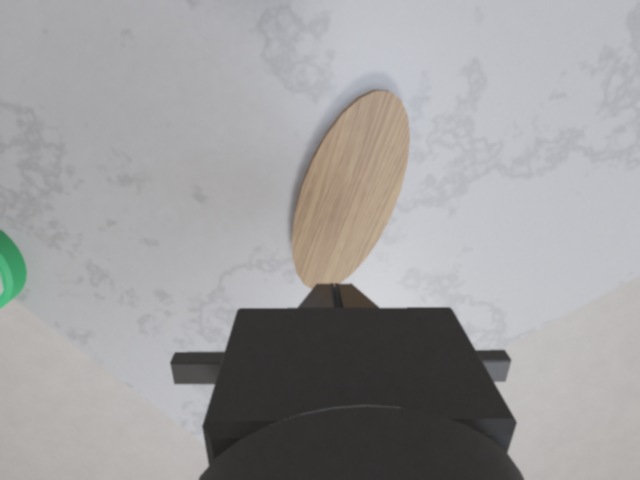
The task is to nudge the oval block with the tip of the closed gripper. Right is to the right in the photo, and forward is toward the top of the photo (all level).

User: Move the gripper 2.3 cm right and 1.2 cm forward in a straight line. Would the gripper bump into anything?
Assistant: No
